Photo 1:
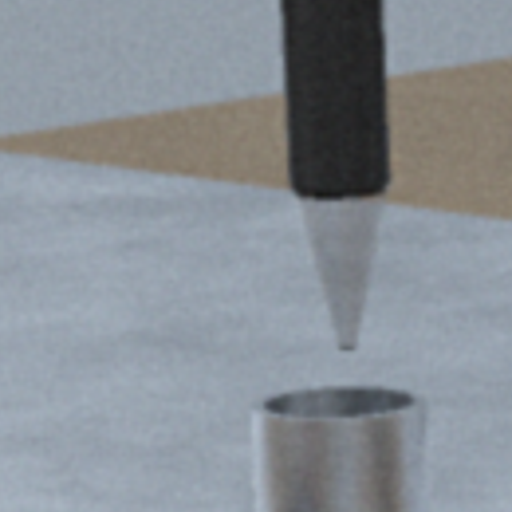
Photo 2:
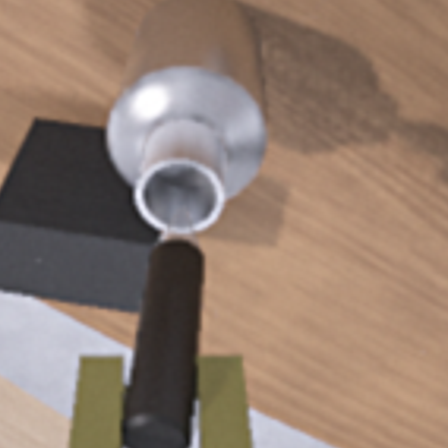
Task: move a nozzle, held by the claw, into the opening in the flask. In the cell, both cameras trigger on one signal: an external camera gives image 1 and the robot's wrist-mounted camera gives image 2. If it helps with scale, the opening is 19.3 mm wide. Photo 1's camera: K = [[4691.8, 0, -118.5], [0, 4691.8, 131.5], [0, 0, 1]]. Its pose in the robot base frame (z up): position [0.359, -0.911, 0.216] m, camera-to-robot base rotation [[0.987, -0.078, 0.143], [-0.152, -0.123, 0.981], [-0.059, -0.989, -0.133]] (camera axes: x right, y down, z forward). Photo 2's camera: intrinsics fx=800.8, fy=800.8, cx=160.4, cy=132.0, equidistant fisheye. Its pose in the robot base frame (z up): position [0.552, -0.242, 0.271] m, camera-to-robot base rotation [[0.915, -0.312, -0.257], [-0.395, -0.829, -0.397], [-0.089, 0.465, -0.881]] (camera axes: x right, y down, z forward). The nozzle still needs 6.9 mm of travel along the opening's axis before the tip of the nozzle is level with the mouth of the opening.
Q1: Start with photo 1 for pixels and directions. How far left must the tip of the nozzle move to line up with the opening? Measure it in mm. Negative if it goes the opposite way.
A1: 1
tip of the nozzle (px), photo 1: (347, 348)
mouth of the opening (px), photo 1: (338, 402)
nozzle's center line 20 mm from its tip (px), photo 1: (340, 193)
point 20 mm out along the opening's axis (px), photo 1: (331, 247)
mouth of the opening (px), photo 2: (179, 196)
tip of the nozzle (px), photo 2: (183, 210)
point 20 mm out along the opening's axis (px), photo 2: (173, 242)
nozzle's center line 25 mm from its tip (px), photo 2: (175, 272)
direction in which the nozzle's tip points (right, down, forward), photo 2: [0.09, -0.46, 0.88]
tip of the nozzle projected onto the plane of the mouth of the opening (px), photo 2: (184, 195)
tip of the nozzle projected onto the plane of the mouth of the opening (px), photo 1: (349, 401)
